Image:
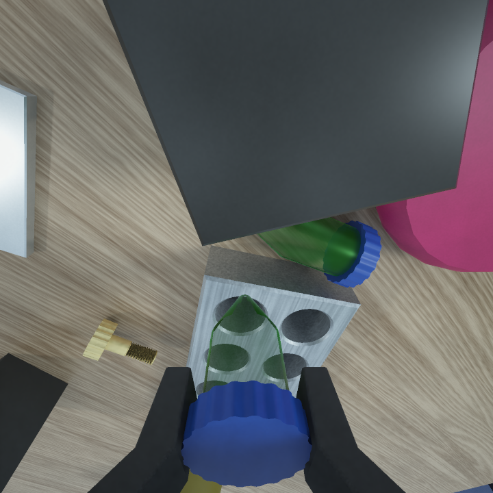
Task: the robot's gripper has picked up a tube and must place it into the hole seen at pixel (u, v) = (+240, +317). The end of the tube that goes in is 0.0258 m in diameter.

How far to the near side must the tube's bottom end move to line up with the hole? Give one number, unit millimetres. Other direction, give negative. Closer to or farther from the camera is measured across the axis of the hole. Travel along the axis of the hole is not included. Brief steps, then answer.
Leading end at (244, 300), hole at (240, 317)
Gap along the axis ≈ 6.6 mm
Pushed straight in, it lands at (244, 290)
Its miss has a component of 26.7 px to the near side
Scale that way ≈ 1.48 px/mm
Offset = 26.7 / 1.48 = 18.0 mm
Answer: -18.0
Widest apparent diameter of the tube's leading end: 14 px
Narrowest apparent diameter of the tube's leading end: 11 px
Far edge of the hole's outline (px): (240, 334)
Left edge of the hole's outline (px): (214, 317)
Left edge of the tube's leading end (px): (237, 300)
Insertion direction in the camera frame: [0.00, -0.52, 0.86]
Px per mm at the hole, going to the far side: 1.4
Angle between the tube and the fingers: 7°
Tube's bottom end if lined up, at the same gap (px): (240, 327)
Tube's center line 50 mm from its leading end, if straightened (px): (244, 421)
